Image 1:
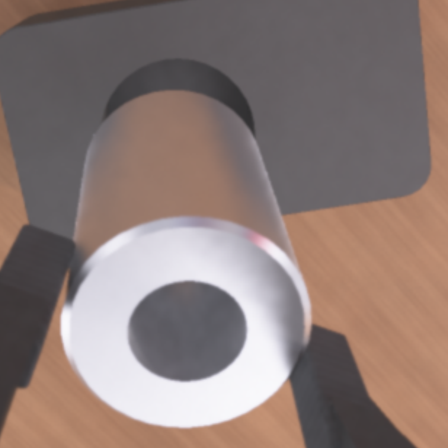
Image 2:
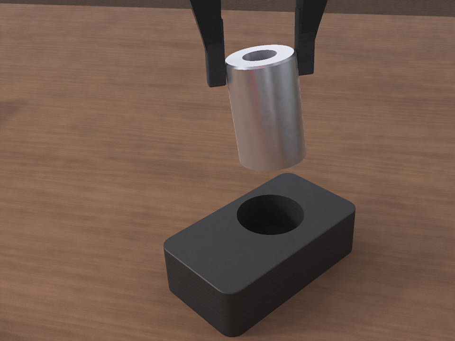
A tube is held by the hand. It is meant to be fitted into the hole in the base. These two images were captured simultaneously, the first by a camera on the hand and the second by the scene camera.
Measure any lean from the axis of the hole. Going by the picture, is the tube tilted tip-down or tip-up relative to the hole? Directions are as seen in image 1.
tip-up

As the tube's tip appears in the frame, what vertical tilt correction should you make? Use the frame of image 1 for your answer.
Tip tilted down

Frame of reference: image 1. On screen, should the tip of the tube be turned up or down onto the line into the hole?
down

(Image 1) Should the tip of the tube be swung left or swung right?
It should be swung right.

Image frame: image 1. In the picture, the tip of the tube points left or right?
left

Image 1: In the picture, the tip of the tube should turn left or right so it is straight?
right

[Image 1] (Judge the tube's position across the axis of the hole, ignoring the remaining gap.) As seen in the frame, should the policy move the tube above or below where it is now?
Below

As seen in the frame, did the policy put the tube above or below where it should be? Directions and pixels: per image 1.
Above

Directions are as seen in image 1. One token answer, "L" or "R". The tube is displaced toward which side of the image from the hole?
L

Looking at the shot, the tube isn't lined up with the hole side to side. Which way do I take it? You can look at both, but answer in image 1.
Right
